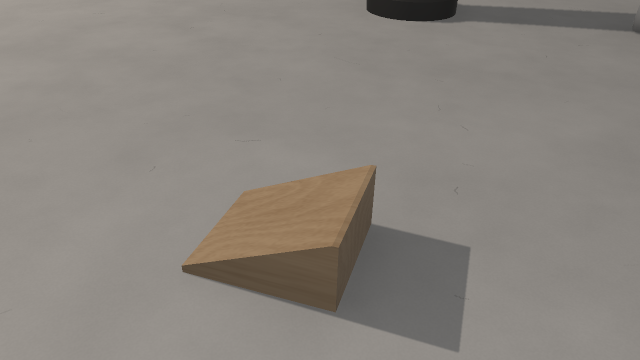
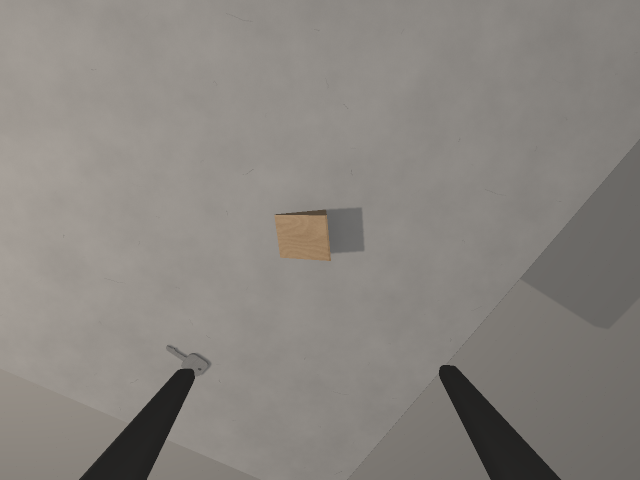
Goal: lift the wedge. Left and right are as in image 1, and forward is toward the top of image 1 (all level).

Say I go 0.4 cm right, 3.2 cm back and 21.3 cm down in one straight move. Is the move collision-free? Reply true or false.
true
